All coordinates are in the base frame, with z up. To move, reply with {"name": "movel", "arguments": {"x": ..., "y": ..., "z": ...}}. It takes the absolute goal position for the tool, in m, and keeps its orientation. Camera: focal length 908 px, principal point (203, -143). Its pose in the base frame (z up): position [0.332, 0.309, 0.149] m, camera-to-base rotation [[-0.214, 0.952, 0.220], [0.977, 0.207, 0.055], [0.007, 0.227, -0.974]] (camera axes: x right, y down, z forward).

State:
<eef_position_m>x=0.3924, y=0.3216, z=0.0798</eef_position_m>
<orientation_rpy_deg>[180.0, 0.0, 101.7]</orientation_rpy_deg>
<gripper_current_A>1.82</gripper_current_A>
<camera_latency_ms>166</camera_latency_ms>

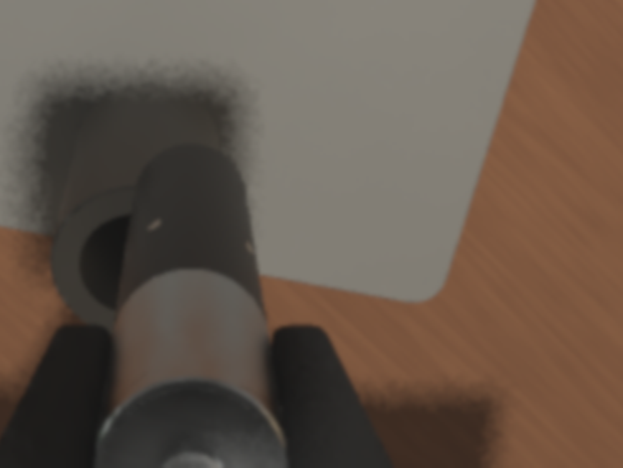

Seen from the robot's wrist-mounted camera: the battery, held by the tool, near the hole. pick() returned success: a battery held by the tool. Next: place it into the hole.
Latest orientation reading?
[180.0, 0.0, 101.7]
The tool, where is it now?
x=0.3924, y=0.3216, z=0.0798
